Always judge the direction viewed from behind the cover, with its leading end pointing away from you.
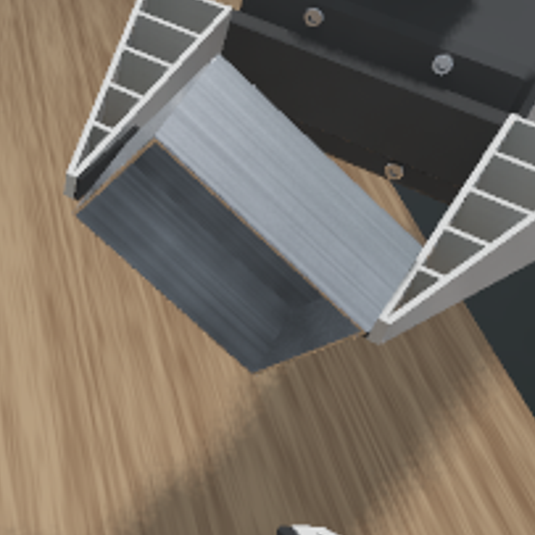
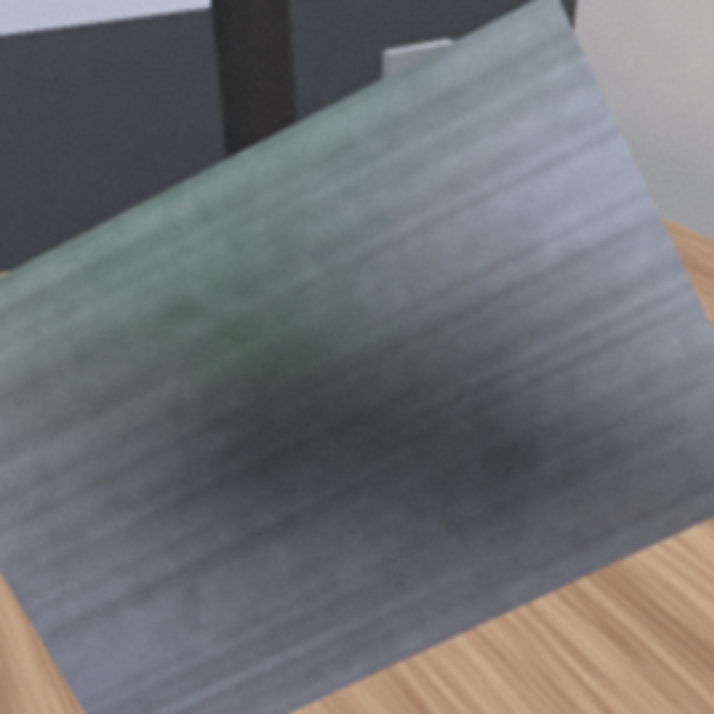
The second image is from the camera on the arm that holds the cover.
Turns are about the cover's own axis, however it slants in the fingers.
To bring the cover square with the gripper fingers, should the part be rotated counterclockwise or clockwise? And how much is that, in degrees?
Clockwise, 28.9°
